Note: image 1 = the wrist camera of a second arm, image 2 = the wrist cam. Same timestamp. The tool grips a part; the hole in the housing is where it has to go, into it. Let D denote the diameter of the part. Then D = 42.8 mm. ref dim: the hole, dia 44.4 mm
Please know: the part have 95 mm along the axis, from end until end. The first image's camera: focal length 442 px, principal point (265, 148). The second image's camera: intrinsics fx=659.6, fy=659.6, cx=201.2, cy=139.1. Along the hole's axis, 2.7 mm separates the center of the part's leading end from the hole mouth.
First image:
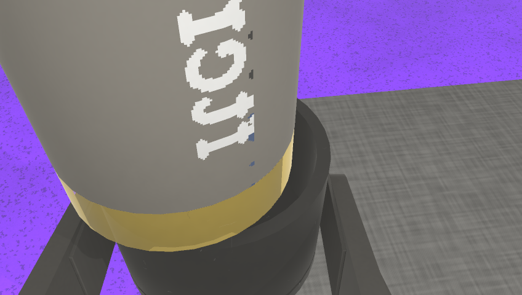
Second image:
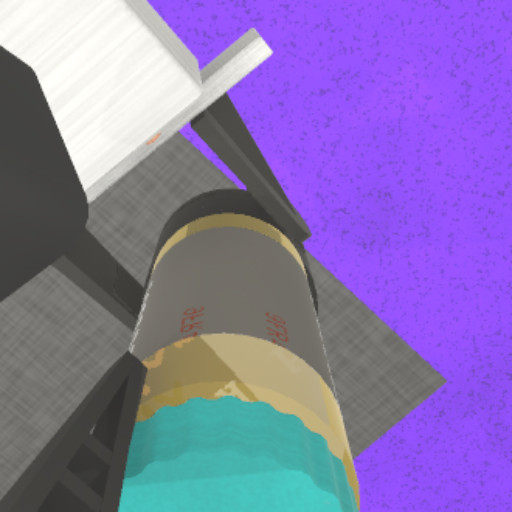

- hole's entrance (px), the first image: (212, 146)
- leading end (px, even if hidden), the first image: (183, 161)
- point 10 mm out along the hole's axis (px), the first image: (208, 111)
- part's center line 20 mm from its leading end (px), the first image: (168, 80)
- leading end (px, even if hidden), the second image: (228, 284)
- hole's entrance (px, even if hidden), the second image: (229, 307)
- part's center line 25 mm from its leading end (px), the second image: (227, 328)
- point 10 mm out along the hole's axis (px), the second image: (229, 325)
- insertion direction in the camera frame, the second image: [0.05, -0.22, 0.98]
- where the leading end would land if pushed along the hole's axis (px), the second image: (229, 280)
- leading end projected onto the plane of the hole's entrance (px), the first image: (184, 170)

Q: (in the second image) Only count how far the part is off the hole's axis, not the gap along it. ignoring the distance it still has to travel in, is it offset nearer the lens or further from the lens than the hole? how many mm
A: nearer the lens, 8.5 mm

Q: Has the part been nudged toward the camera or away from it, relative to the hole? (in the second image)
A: Toward it
